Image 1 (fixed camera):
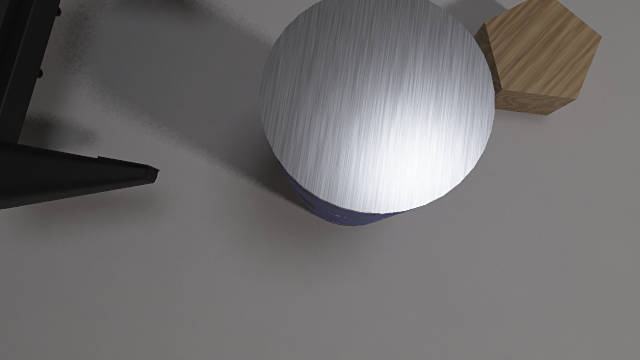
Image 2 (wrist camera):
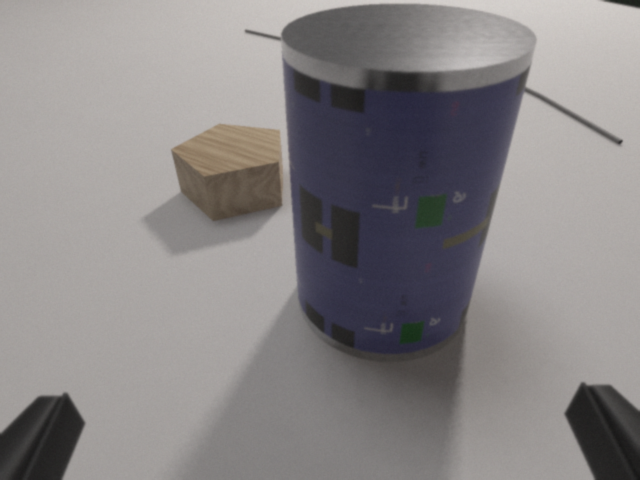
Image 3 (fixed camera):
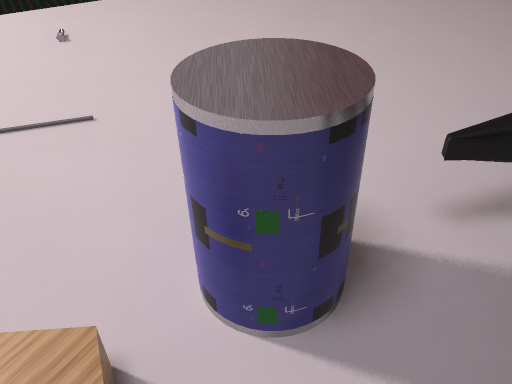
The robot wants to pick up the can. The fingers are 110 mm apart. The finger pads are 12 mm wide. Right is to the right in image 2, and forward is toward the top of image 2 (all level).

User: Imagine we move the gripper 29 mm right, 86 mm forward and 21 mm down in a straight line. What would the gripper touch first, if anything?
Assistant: Nothing
